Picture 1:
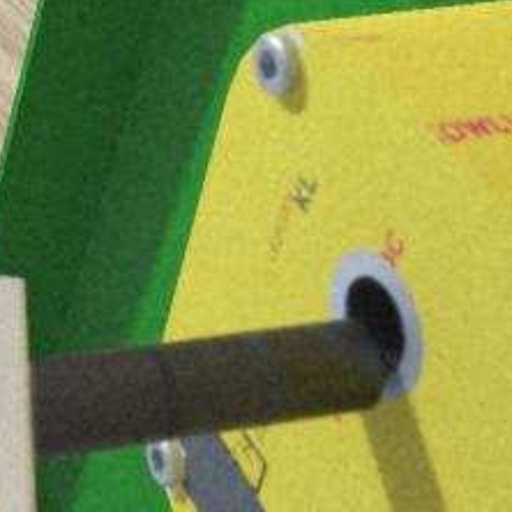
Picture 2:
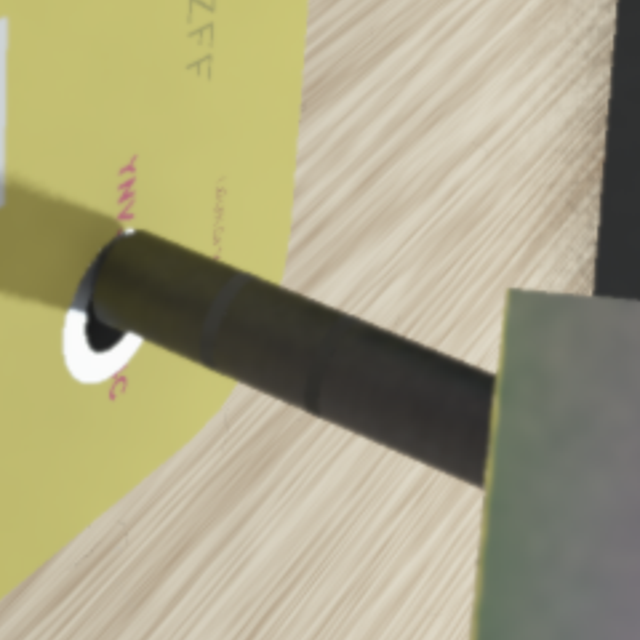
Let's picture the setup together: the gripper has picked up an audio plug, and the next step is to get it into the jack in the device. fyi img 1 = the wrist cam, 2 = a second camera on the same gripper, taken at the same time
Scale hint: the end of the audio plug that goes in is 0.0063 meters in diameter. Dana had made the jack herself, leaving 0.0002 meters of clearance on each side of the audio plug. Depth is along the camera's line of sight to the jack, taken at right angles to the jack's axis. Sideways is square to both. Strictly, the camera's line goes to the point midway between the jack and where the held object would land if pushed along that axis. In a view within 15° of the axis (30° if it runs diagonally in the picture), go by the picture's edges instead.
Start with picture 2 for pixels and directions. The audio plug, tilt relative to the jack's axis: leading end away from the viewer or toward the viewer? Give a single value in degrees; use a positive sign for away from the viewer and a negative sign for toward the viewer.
-2
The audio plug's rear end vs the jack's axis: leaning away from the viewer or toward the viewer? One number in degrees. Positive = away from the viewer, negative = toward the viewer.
2
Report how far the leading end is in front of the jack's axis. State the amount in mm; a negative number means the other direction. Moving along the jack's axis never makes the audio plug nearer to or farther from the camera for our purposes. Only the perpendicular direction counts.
2.3
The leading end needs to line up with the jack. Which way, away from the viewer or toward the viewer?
away
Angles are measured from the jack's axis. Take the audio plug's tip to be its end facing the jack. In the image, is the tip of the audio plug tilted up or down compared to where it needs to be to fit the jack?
up
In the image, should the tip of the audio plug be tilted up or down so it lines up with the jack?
down
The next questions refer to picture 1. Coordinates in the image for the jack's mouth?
[374, 324]
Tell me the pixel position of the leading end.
[366, 362]
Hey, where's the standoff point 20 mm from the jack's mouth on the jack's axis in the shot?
[113, 369]
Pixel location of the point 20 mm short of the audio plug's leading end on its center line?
[108, 399]
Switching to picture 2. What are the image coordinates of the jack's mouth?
[115, 304]
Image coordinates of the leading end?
[112, 270]
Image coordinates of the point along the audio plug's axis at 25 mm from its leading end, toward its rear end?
[456, 417]
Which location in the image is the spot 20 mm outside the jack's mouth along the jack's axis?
[381, 409]
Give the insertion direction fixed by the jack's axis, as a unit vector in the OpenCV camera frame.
[-0.88, -0.23, 0.42]
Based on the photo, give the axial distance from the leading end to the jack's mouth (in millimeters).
0.2 mm
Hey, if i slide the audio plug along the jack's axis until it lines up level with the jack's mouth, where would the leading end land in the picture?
[109, 269]
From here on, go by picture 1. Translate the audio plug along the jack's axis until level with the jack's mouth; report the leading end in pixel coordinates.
[369, 362]
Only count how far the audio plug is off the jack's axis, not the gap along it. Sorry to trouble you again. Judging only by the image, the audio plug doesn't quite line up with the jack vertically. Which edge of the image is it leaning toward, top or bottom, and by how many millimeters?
Bottom, 2.4 mm
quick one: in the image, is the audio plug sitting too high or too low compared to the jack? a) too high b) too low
b
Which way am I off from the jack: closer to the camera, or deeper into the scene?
Deeper into the scene.
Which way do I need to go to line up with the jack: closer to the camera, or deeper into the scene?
Closer to the camera.
